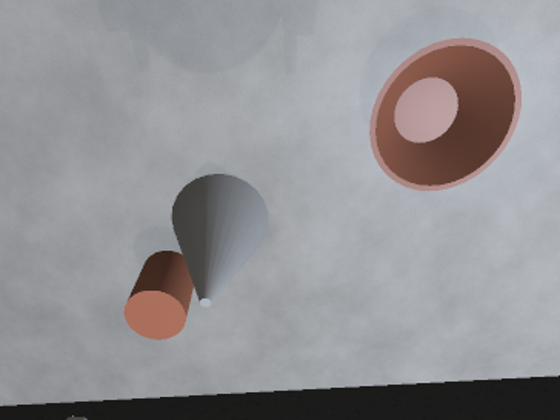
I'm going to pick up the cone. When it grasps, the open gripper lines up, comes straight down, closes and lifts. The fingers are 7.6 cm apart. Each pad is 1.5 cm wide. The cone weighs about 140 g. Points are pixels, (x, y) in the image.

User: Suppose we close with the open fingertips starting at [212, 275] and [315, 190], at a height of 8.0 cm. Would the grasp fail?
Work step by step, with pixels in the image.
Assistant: Way in: a finger hits the cone at [205, 306].
Answer: Yes.
